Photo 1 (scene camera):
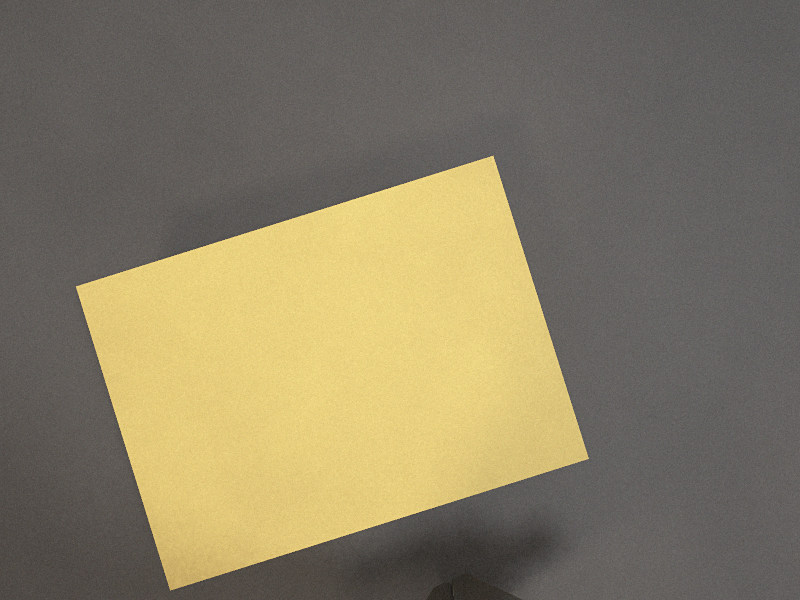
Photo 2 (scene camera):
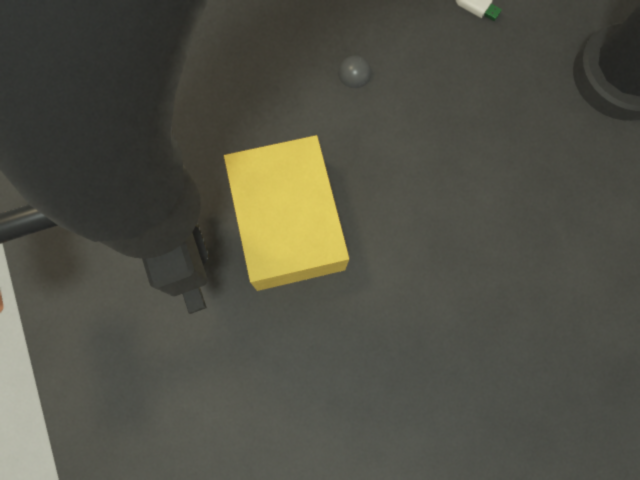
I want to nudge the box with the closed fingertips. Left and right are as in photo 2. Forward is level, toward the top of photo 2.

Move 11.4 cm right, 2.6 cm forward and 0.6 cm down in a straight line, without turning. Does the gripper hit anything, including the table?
Yes.
